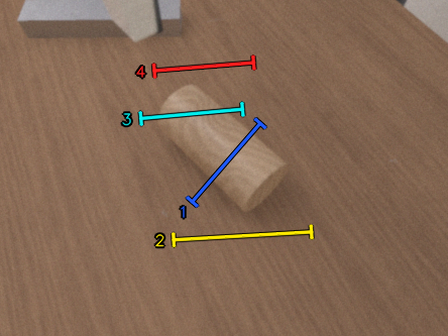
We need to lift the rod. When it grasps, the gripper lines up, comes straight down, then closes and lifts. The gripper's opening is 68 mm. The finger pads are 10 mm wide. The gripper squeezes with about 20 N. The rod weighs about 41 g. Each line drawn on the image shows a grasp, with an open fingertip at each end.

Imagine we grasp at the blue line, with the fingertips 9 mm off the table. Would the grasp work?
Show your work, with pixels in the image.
Open fingertips: (192, 201) and (260, 123)
Way in: clear.
The fingers overlap it by 25 mm from their tips.
Width at the pads: 36 mm
Once gripped, the pads press on it about 10° from head-on.
Weight: about 41 g
Center of mass: (220, 146), 7 mm horizontally from the middle of where it's gripped
The pads can hold that.
Answer: Yes
